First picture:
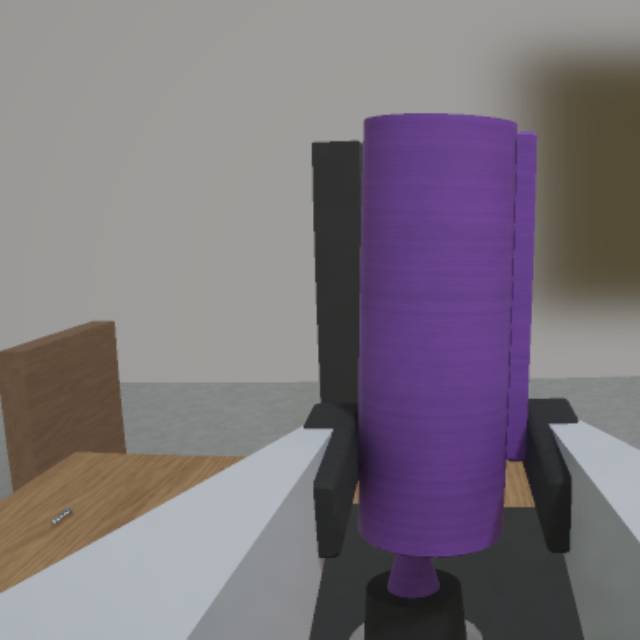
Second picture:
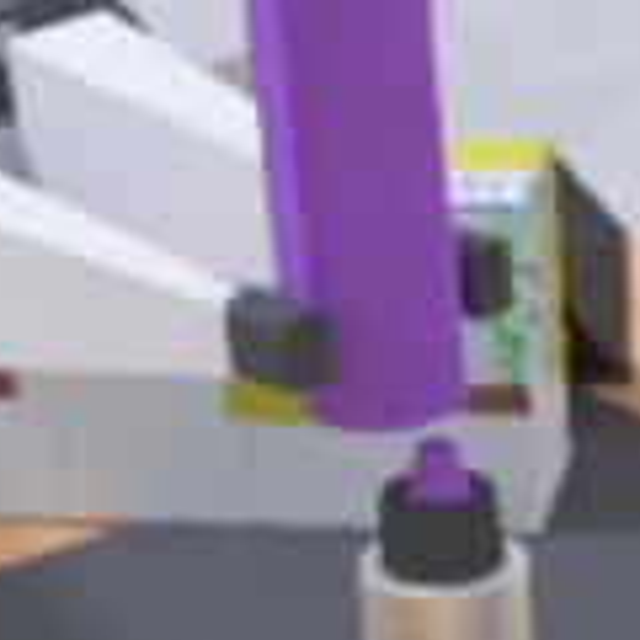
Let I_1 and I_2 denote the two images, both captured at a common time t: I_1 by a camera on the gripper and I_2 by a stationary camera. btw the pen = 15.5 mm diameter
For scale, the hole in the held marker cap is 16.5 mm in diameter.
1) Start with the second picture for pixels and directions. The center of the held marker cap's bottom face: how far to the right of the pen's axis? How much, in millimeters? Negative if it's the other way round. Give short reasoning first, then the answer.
Leading end at (385, 399), pen at (435, 444)
Gap along the axis ≈ 5.2 mm
Pushed straight on, it lands at (388, 439)
Its miss has a component of 46.2 px to the left
Scale that way ≈ 8.43 px/mm
Offset = 46.2 / 8.43 = 5.5 mm
Answer: -5.5
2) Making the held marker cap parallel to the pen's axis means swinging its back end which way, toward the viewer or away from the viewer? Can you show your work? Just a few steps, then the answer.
If it were straight, the held marker cap would be seen about 68° from end-on
It's seen about 66° from end-on
Its back end leans 68 - 66 = 2° toward the viewer, so its leading end points away from the viewer
Answer: away
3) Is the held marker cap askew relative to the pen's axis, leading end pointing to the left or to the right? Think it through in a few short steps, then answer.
Leading end at (385, 399)
30 mm back along its center line: (360, 157)
If it were straight, that would be at (368, 153)
The difference has a component of 8.3 px to the left
At about 8.74 px/mm, that's 8.3 / 8.74 = 0.9 mm
Its back end leans asin(0.9 / 30) = 2° that way, so its leading end points to the right
Answer: right
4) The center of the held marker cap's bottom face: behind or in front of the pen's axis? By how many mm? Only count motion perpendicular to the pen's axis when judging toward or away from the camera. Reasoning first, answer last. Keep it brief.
The second picture: leading end at (385, 399), pen at (435, 444)
The first picture: leading end at (430, 530), pen at (412, 550)
Let g be the gap along the axis, d the offset away from the second picture's camera, and s the offset to the right in the second picture
s ≈ -5.5 mm
In the second picture it looks 5.5 mm out along the axis: 0.92 g + 0.39 d = 5.5
In the first picture it looks 2.6 mm across the axis (right is positive): -0.69 d - 0.72 s = 2.6
Solving: g = 5.1 mm, d = 2.0 mm
Answer: behind, 2.0 mm
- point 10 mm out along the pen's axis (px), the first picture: (410, 485)
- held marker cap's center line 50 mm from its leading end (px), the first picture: (439, 156)
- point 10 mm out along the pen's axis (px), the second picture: (430, 364)
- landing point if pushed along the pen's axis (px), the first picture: (431, 564)
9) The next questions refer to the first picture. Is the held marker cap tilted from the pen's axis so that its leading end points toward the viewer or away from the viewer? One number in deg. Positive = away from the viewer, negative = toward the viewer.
0
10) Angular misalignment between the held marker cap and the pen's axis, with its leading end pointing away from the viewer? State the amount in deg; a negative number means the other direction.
0
